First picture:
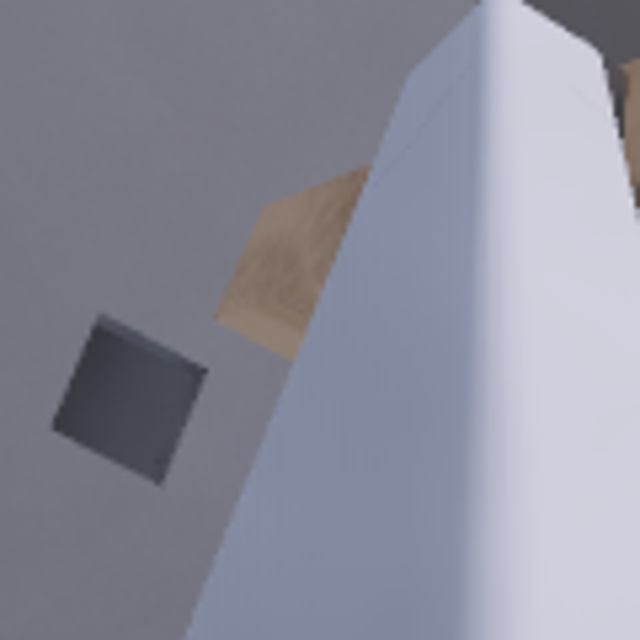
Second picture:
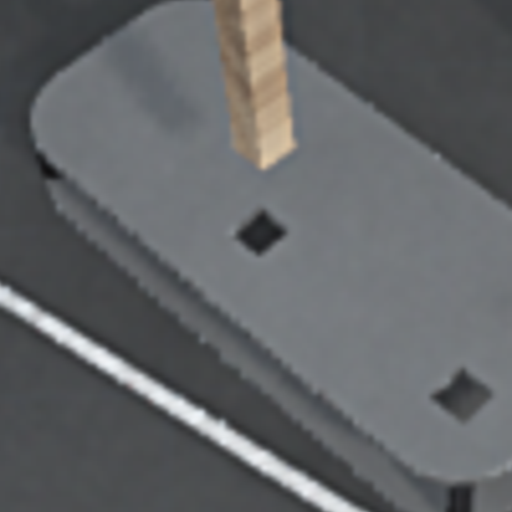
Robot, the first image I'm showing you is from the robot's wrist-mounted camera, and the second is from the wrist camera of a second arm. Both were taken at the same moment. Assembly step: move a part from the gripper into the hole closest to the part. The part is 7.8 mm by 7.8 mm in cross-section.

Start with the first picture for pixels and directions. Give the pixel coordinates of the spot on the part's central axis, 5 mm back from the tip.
(323, 281)

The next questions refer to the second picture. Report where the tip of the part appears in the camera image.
(264, 148)

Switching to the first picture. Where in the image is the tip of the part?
(292, 291)

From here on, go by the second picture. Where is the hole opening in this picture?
(259, 231)

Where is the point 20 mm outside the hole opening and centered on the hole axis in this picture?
(251, 169)

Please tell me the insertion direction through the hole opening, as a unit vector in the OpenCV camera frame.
[-0.03, 0.59, 0.80]

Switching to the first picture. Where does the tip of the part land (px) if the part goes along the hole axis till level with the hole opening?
(113, 360)

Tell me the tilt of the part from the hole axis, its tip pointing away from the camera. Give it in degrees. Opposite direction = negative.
8

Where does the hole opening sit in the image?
(130, 398)

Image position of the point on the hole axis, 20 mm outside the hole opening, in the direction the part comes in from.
(267, 349)

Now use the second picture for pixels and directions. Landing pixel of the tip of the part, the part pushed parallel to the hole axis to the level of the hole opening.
(273, 230)

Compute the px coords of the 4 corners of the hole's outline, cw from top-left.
(228, 232), (260, 205), (291, 230), (258, 257)

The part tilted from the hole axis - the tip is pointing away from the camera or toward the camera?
toward
